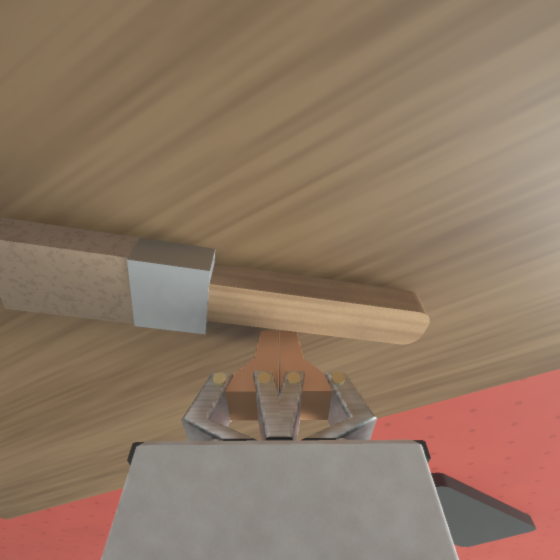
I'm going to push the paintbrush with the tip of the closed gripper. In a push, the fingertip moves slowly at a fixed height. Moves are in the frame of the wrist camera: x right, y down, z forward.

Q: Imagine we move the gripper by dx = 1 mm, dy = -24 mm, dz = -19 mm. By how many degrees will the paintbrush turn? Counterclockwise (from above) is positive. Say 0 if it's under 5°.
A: 20

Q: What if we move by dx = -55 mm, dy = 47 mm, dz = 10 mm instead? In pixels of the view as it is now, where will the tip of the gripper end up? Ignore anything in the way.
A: (154, 446)

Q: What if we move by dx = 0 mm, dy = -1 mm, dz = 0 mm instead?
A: (278, 344)
